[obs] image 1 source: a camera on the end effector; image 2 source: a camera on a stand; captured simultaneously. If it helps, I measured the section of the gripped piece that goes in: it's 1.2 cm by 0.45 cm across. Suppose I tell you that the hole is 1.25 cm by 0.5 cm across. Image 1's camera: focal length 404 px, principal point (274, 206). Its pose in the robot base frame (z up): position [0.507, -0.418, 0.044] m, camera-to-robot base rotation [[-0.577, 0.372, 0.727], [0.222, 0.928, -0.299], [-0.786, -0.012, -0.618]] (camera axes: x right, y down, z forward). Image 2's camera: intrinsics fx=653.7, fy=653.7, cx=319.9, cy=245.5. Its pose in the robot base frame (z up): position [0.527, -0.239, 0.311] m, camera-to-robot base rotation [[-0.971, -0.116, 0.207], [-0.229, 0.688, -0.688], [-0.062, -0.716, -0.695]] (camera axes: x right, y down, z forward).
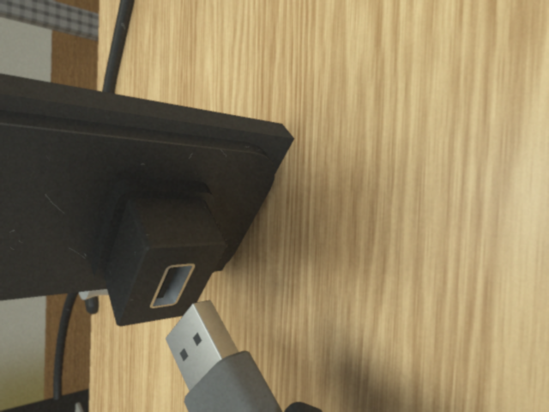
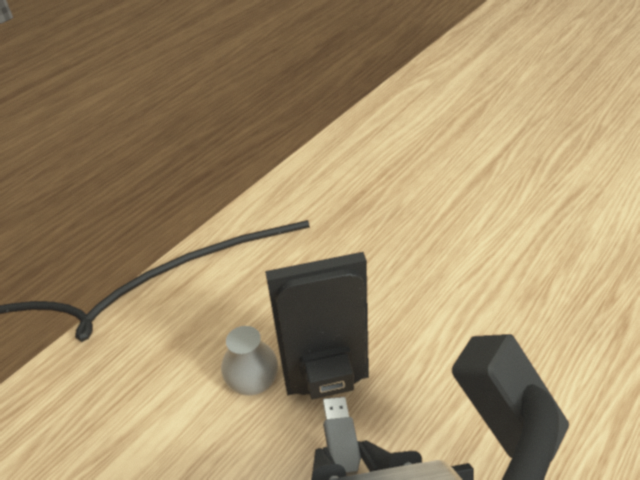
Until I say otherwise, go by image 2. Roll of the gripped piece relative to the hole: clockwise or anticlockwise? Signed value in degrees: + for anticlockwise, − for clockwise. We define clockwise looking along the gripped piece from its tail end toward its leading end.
-9
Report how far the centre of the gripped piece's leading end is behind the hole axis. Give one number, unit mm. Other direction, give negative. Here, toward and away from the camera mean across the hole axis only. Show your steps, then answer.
Image 2: leading end at (333, 399), hole at (332, 386)
Image 1: leading end at (187, 318), hole at (171, 286)
Let g be the gap along the axis, d the offset away from image 2's camera, and s the offset to the right in image 2
s ≈ -1.0 mm
In image 2 it looks 6.8 mm out along the axis: 0.84 g + 0.55 d = 6.8
In image 1 it looks 0.5 mm across the axis (right is positive): 0.92 d + 0.39 s = 0.5
Solving: g = 7.5 mm, d = 1.0 mm
So: +1.0
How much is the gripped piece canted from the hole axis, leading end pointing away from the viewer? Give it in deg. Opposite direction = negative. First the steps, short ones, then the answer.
Leading end at (333, 399)
30 mm back along its center line: (344, 453)
If it were straight, that would be at (347, 449)
The difference has a component of 3.6 px away from the viewer
At about 0.97 px/mm, that's 3.6 / 0.97 = 3.7 mm
Its tail end leans asin(3.7 / 30) = 7° that way, so its leading end points toward the viewer
So: -7
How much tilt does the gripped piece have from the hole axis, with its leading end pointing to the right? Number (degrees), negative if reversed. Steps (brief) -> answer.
Leading end at (333, 399)
30 mm back along its center line: (344, 453)
If it were straight, that would be at (347, 449)
The difference has a component of 4.3 px to the left
At about 1.98 px/mm, that's 4.3 / 1.98 = 2.2 mm
Its tail end leans asin(2.2 / 30) = 4° that way, so its leading end points to the right
So: +4
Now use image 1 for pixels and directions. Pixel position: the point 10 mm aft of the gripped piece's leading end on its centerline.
(210, 364)
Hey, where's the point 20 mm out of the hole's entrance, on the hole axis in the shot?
(206, 376)
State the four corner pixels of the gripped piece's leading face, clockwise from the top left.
(192, 302), (211, 298), (182, 333), (164, 338)
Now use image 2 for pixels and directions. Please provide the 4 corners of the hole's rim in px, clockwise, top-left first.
(320, 386), (343, 381), (343, 386), (321, 391)
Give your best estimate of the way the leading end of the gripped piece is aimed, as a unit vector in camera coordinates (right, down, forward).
[-0.16, -0.77, 0.62]
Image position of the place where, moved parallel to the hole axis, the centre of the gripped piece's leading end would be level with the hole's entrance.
(330, 388)
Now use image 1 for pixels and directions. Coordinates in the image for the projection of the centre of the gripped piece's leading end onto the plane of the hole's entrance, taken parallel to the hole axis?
(175, 288)
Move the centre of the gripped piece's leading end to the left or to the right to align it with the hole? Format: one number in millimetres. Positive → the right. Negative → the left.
-0.5
